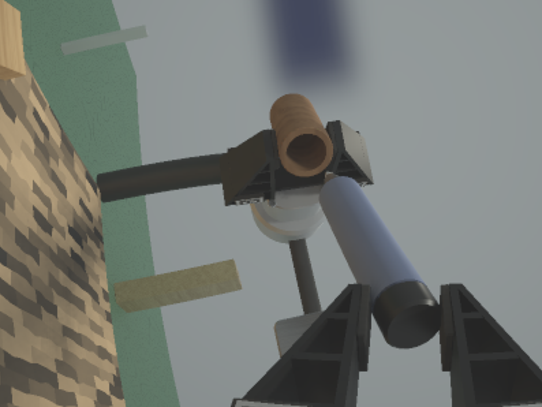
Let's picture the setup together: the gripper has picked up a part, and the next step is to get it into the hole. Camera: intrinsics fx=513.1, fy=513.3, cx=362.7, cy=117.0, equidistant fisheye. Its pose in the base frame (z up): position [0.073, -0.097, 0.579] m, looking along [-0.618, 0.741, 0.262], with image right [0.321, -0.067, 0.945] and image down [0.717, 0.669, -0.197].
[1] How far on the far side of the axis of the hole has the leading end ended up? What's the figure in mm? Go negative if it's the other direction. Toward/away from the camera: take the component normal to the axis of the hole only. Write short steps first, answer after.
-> Leading end at [327, 173], hole at [306, 152]
Gap along the axis ≈ 6.9 mm
Pushed straight in, it lands at [324, 166]
Its miss has a component of 20.2 px farther from the camera
Scale that way ≈ 1.92 px/mm
Offset = 20.2 / 1.92 = 10.5 mm
Final answer: 10.5
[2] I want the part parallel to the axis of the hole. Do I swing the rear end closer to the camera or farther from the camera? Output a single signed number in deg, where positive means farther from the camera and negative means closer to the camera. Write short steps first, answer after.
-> If it were straight, the part would be seen about 28° from end-on
It's seen about 27° from end-on
Its rear end leans 28 - 27 = 1° closer to the camera, so its leading end points farther from the camera
Final answer: 1
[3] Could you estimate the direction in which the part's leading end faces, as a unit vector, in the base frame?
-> [-0.87, 0.50, 0.03]
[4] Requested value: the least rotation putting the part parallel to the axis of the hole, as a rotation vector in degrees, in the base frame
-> [1, 1, 2]
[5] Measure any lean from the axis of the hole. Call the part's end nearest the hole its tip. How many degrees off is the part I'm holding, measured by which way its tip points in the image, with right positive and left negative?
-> -2°
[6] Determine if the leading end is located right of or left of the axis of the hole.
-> right
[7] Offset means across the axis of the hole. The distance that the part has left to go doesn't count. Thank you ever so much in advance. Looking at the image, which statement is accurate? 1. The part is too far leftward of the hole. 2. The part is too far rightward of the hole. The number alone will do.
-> 2
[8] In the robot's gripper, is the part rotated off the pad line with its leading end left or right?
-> left
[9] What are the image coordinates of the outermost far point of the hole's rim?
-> [313, 169]
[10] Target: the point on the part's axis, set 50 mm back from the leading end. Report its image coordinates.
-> [357, 226]
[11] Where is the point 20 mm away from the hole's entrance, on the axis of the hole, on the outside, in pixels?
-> [313, 171]
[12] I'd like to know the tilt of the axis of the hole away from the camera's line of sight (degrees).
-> 25 degrees
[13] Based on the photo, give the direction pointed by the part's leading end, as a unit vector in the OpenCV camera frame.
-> [-0.28, -0.30, 0.91]
